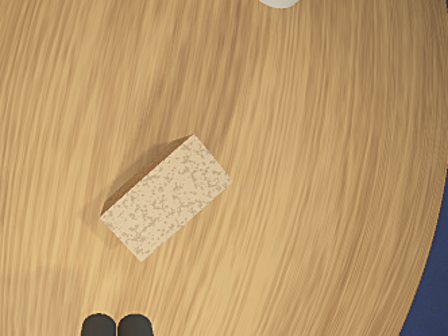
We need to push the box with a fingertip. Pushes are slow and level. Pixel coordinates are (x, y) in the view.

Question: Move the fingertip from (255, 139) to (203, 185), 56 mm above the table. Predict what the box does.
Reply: It slides, and turns clockwise by about 10° (seen from above).
